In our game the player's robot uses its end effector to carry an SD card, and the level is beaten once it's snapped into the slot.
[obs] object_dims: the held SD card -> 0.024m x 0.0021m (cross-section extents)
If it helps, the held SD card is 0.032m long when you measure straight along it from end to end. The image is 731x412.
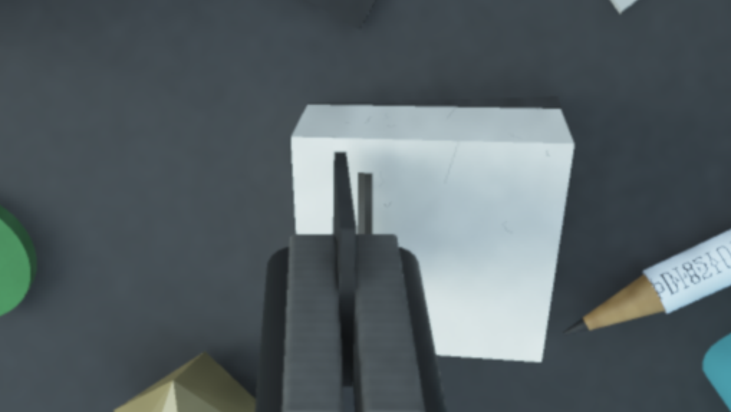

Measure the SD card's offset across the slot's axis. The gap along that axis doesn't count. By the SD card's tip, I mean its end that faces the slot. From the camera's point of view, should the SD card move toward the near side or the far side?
Toward the far side.
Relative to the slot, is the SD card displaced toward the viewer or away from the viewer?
Toward the viewer
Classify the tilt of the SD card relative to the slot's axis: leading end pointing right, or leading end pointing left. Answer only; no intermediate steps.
Left
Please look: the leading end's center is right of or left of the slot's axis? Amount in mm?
Left, 5.1 mm
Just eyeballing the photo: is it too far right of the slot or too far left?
It's too far left.
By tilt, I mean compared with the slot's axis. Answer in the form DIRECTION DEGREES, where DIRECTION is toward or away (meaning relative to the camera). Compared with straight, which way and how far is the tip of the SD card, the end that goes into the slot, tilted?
away 6.3
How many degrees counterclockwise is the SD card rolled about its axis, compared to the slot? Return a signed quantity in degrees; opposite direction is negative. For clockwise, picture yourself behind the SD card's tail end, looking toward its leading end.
-1.7
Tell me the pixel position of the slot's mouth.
(364, 235)
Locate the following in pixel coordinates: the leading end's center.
(338, 218)
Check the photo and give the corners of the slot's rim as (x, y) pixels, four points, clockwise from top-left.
(357, 172), (372, 172), (372, 293), (357, 293)
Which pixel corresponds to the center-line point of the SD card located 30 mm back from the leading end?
(346, 305)
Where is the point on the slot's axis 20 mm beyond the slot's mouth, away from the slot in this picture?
(352, 297)
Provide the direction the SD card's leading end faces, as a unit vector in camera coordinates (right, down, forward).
[0.00, -0.43, 0.90]
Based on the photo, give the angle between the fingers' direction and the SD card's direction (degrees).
11.4°
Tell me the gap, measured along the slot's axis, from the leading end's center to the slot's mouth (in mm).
4.2 mm
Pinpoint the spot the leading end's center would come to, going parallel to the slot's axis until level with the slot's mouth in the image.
(341, 207)
